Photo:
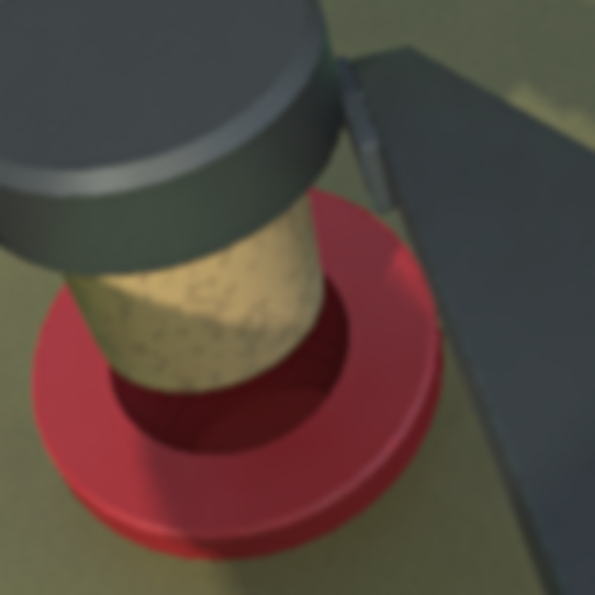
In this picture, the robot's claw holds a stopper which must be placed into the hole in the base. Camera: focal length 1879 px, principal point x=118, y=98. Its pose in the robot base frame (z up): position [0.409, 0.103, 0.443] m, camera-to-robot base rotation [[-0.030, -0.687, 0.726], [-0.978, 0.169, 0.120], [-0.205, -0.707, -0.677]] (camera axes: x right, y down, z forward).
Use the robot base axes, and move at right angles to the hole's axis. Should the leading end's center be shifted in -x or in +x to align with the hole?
+x

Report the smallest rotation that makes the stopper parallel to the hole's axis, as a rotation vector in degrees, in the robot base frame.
[-1, -10, 1]

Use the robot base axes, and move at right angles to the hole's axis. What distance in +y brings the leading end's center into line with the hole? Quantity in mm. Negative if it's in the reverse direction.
0.7

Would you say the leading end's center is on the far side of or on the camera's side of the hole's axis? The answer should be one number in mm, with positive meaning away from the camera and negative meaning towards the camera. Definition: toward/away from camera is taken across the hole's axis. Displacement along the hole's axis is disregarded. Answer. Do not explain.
-3.1

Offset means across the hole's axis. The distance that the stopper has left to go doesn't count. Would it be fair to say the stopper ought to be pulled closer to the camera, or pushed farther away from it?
pushed

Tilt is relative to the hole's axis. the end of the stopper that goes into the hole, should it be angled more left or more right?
right

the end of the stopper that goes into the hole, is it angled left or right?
left

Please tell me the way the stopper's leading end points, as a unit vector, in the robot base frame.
[-0.09, -0.05, -1.00]

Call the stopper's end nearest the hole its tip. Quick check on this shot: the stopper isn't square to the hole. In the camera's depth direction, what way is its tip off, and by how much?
Toward the camera, 9°

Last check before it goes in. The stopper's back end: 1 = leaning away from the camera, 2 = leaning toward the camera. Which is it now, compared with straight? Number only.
1

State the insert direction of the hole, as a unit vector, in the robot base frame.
[0.09, -0.07, -0.99]

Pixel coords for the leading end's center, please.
x=206, y=300

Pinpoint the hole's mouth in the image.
x=227, y=345

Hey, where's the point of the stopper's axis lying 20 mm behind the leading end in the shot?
x=136, y=87

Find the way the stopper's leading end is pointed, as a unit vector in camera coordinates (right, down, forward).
[0.25, 0.75, 0.61]

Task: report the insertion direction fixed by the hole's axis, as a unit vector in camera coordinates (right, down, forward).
[0.27, 0.63, 0.73]

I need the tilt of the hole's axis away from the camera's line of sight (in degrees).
35°

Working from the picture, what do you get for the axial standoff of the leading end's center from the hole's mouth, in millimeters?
10.5 mm

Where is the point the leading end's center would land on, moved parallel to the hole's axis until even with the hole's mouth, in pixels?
x=239, y=377

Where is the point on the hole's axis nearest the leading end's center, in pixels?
x=193, y=267

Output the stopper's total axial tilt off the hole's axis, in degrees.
10°
